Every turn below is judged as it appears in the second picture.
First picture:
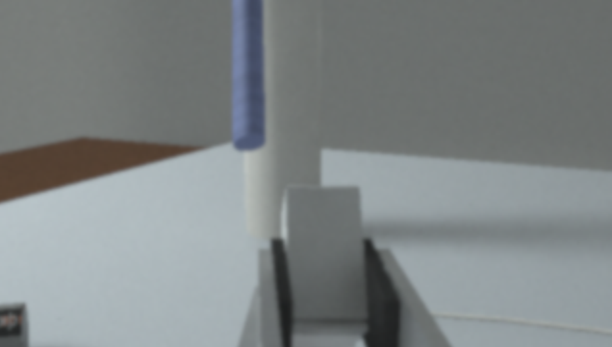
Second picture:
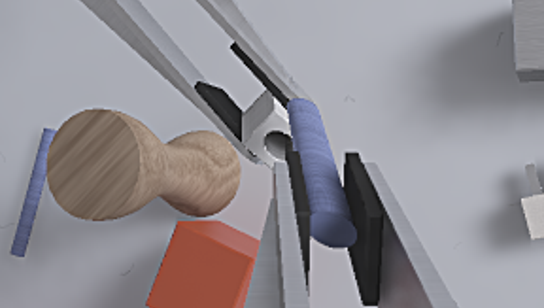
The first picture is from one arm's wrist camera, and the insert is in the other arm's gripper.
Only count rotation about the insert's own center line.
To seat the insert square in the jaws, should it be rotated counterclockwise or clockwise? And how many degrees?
counterclockwise, 24°
